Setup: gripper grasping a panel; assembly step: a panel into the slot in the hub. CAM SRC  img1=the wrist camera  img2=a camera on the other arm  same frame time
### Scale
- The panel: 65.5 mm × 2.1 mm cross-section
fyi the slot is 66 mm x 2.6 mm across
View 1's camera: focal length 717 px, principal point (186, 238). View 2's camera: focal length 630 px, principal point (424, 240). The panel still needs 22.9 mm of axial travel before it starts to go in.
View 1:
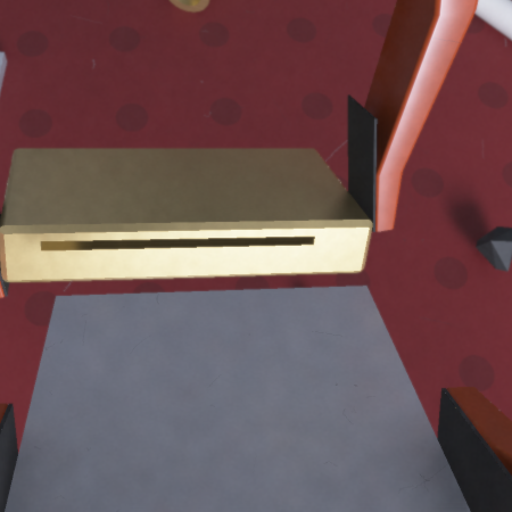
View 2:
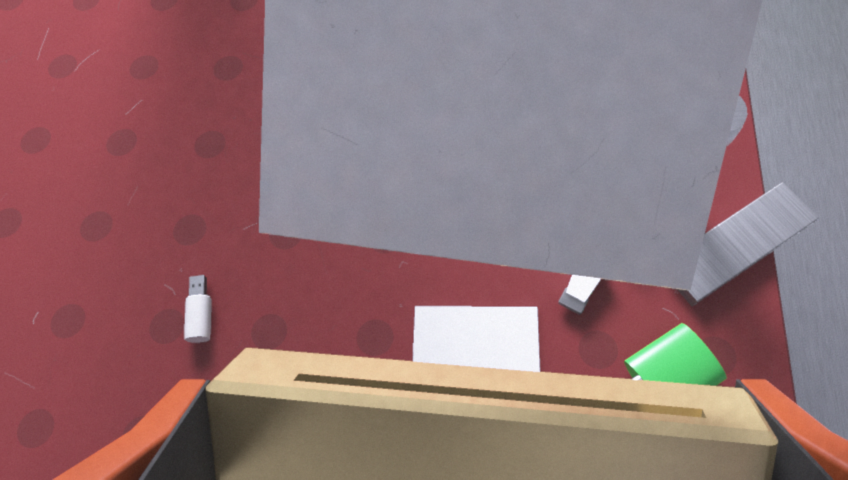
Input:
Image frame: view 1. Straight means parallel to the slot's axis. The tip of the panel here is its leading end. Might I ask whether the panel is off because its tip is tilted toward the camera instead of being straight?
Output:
No

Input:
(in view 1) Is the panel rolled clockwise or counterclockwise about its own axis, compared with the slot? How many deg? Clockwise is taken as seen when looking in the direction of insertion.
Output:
counterclockwise, 4 degrees

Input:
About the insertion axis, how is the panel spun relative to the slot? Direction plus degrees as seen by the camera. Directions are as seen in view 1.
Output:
CCW 4°

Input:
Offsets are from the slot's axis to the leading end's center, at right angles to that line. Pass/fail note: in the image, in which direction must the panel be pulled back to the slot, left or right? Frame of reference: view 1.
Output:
Left

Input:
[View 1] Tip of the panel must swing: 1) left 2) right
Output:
1

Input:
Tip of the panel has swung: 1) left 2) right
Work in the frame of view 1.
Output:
2
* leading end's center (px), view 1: (211, 294)
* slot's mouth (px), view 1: (181, 243)
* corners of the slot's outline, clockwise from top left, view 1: (41, 241), (314, 235), (312, 245), (42, 251)
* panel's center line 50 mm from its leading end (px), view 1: (231, 477)
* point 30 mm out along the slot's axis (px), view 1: (200, 315)
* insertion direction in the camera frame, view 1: [-0.14, -0.48, 0.86]
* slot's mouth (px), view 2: (488, 394)
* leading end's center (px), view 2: (469, 259)
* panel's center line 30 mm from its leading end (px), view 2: (496, 55)
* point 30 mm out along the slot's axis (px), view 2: (493, 214)
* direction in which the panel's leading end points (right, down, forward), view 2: [-0.10, 0.95, 0.30]
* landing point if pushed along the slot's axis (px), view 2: (467, 393)
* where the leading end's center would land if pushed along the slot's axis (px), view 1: (195, 241)
